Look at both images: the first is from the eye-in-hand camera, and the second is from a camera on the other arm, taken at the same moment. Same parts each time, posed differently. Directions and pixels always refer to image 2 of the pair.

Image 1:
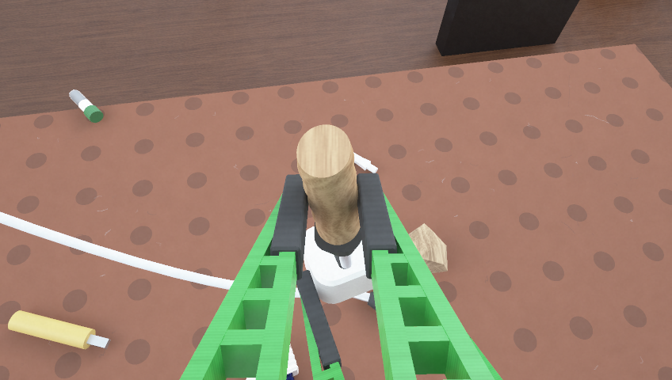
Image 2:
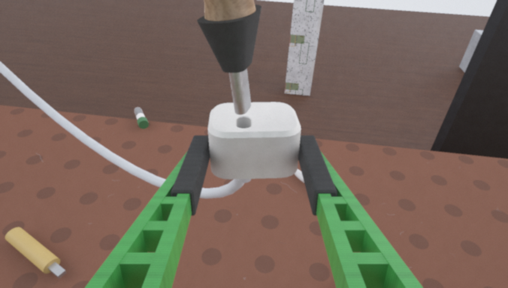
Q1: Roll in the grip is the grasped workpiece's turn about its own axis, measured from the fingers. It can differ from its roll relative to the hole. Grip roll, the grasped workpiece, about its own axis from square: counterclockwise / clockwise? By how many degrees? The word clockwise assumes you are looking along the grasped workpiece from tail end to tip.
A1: Clockwise, 1 degree
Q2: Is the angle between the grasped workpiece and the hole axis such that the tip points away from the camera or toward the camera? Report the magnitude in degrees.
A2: Away, 3 degrees
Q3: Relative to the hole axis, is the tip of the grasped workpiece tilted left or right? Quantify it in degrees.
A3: Right, 6 degrees
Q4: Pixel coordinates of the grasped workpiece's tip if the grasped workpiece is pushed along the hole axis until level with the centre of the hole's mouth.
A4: (243, 127)
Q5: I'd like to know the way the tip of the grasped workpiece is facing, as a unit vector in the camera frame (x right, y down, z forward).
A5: [0.10, 0.83, 0.55]
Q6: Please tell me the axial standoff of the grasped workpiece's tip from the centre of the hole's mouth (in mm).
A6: 6.2 mm

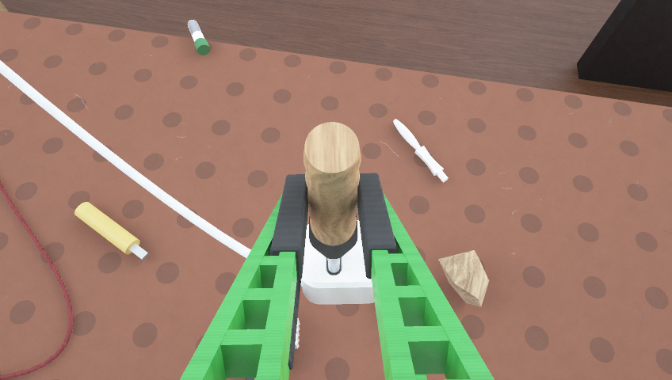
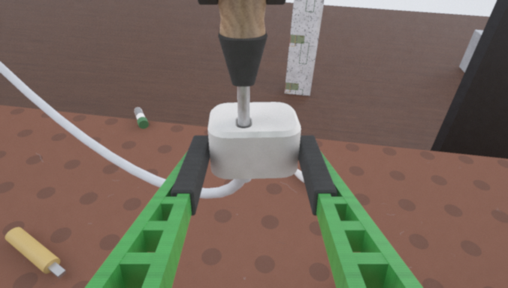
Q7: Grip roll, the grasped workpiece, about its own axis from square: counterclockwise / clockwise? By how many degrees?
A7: 0 degrees
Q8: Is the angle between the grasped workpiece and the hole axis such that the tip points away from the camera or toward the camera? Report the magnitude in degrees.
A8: 0 degrees
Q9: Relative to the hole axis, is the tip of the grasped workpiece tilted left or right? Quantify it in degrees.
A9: 0 degrees
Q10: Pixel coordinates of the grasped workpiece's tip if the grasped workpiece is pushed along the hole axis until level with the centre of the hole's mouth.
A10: (243, 121)
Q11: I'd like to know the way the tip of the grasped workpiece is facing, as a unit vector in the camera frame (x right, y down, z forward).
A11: [0.00, 0.86, 0.51]
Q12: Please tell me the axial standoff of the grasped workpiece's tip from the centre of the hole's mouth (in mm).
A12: 0.1 mm

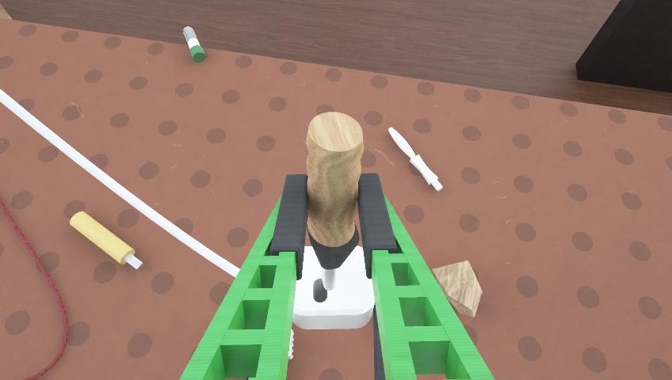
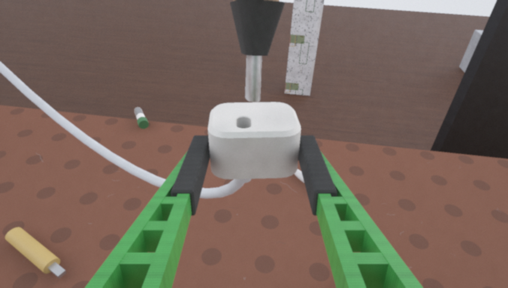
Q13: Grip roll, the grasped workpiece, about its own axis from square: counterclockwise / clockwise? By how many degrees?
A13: Counterclockwise, 12 degrees
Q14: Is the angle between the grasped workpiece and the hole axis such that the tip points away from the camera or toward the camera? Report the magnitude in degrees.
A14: Toward, 11 degrees
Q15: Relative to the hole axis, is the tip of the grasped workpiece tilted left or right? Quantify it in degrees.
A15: Left, 2 degrees
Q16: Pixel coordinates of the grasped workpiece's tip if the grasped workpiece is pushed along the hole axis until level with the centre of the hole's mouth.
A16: (252, 121)
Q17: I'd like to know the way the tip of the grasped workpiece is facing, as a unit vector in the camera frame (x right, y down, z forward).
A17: [-0.04, 0.94, 0.33]
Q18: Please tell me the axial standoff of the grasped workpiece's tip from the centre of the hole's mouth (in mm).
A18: 7.7 mm

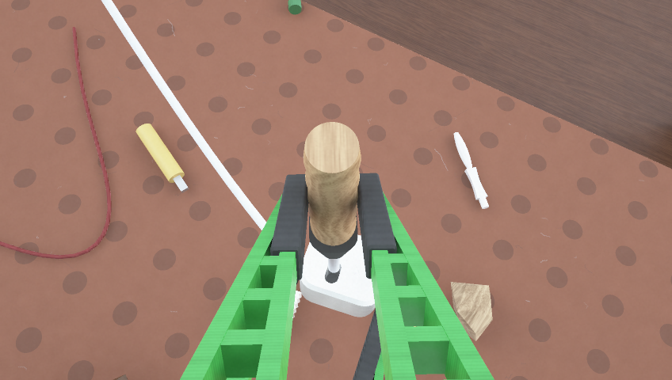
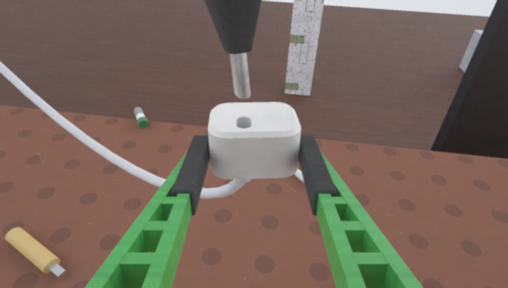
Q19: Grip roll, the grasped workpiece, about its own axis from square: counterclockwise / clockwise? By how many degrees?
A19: 0 degrees
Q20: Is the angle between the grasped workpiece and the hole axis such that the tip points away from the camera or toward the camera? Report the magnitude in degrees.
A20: Toward, 3 degrees
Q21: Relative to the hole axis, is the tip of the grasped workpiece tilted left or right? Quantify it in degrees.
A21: Right, 5 degrees
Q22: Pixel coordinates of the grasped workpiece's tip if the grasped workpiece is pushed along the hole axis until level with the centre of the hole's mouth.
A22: (242, 122)
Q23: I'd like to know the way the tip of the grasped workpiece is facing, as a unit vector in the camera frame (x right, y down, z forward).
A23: [0.09, 0.88, 0.46]
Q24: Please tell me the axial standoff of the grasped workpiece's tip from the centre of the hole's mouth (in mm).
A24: 9.4 mm

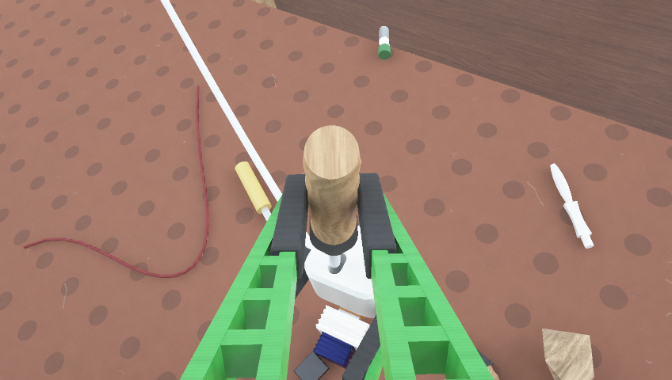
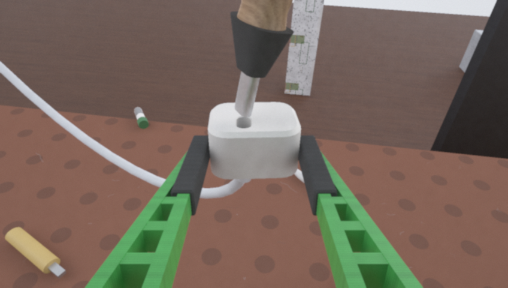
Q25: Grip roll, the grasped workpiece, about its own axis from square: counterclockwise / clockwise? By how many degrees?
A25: 0 degrees
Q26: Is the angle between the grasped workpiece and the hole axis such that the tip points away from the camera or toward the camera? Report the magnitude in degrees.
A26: Away, 2 degrees
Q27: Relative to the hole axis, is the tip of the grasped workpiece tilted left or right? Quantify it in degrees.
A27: Left, 11 degrees
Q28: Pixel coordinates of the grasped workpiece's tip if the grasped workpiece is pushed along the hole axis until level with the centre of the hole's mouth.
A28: (242, 122)
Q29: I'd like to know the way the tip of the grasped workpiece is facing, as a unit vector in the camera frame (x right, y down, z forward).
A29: [-0.20, 0.83, 0.52]
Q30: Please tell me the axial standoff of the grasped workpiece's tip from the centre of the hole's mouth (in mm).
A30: 3.6 mm

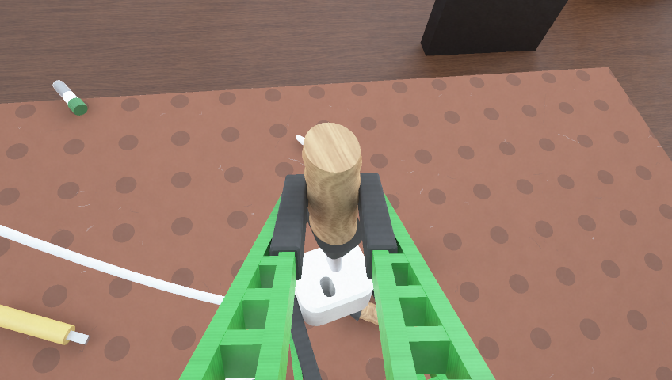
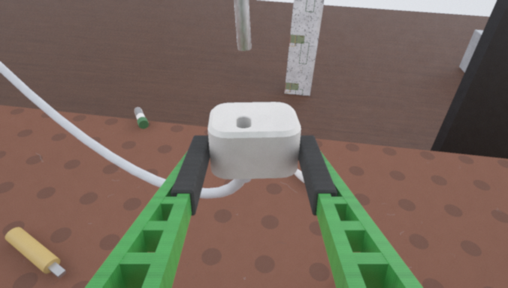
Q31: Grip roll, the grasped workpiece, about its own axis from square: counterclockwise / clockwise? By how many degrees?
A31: Counterclockwise, 22 degrees
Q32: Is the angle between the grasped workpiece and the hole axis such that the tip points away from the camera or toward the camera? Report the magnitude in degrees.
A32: 0 degrees
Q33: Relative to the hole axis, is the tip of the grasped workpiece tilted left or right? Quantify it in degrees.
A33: Right, 3 degrees
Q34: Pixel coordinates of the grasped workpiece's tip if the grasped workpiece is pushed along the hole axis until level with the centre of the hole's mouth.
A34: (245, 124)
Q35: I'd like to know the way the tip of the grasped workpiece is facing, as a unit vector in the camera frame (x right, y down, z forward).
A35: [0.05, 0.86, 0.51]
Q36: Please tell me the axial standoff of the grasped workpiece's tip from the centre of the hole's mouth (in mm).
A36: 24.5 mm
